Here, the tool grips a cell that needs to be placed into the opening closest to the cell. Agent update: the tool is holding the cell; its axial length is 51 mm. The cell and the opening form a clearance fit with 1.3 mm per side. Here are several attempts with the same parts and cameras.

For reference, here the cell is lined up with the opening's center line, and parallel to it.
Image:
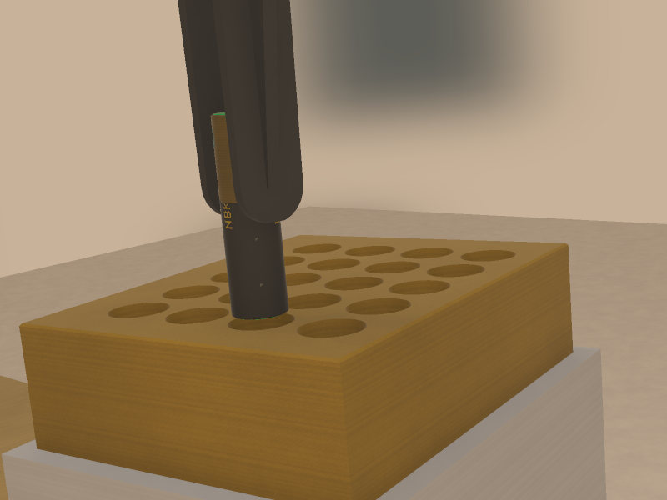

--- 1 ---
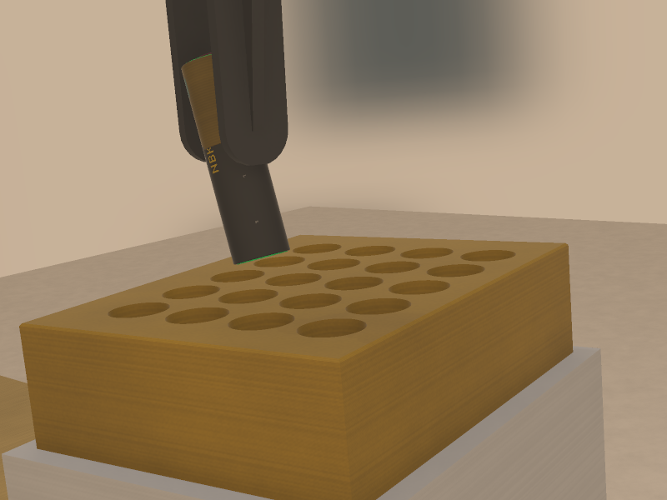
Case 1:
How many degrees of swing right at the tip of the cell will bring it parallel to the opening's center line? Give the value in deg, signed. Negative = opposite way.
-9.2
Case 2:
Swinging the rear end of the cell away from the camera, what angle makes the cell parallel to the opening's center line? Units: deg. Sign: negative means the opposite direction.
-11.0
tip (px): (262, 258)
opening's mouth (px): (261, 321)

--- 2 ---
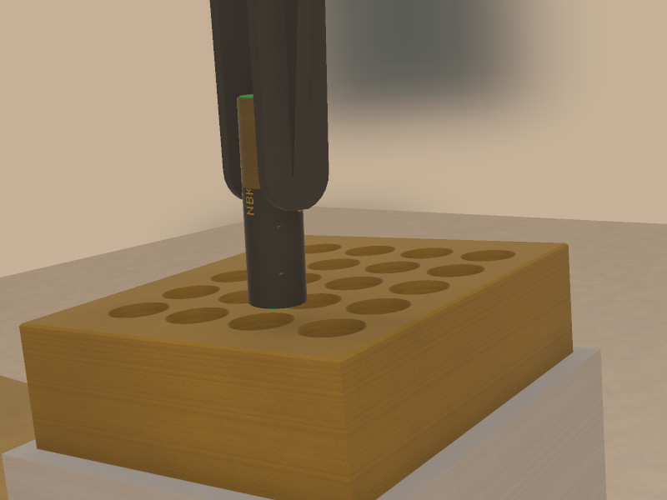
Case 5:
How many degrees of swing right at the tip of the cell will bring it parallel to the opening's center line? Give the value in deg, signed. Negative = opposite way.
2.6
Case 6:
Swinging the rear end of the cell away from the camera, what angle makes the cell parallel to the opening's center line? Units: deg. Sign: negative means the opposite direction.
1.5
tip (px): (277, 302)
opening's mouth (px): (261, 321)

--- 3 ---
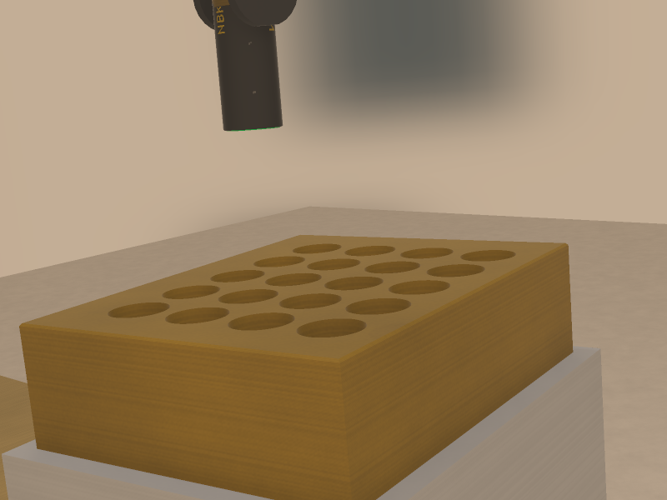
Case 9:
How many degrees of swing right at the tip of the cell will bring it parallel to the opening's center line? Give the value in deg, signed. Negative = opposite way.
0.8
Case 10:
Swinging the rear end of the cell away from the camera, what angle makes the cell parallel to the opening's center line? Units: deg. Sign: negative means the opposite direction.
-1.8
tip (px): (253, 129)
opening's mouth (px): (261, 321)
